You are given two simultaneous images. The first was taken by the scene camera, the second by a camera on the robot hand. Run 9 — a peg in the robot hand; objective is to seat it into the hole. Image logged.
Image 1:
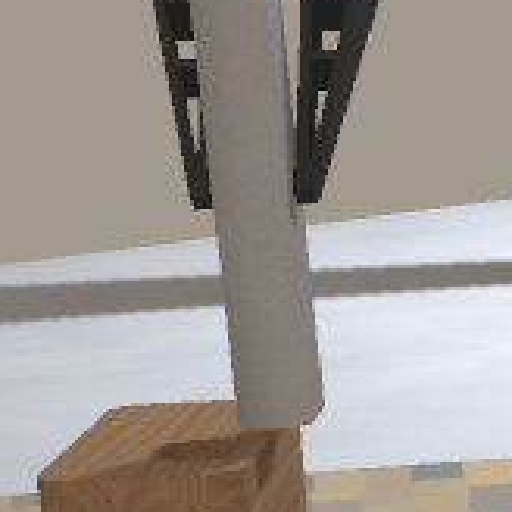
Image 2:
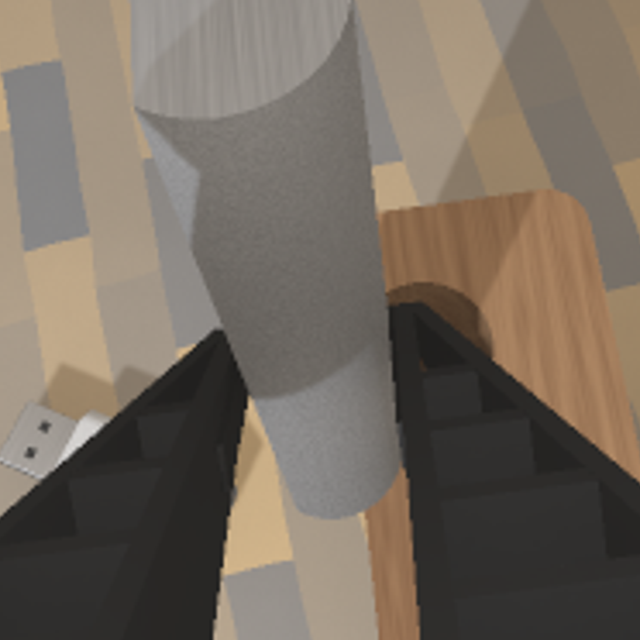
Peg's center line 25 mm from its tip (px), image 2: (316, 389)

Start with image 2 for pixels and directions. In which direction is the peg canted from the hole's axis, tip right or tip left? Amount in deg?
2° left

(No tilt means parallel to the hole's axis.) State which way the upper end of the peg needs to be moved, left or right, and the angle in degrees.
Left, 2 degrees
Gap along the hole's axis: 3.0 mm
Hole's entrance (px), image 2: (422, 347)
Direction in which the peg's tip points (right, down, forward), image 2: [0.06, 0.50, 0.86]
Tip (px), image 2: (332, 447)

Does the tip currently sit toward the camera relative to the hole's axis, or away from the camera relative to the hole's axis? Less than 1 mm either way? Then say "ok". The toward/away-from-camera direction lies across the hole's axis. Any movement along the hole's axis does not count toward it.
Toward

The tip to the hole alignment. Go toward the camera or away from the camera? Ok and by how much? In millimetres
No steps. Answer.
12.4 mm away
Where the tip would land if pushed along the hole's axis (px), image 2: (334, 453)
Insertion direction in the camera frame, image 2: [0.08, 0.48, 0.88]
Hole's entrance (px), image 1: (203, 449)

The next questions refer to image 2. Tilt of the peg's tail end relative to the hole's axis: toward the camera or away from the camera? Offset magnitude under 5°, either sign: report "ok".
ok
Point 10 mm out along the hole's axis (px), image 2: (419, 324)
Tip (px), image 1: (289, 416)

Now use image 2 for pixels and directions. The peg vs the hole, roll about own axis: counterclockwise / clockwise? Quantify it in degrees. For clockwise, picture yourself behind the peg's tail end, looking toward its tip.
0°
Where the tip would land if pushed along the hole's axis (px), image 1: (290, 431)

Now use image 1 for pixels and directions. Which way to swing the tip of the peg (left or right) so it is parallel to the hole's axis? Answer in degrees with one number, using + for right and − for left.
-2

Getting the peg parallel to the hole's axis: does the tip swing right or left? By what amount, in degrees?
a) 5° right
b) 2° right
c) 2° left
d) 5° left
c

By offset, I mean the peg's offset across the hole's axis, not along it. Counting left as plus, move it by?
17.0 mm

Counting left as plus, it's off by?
-17.0 mm
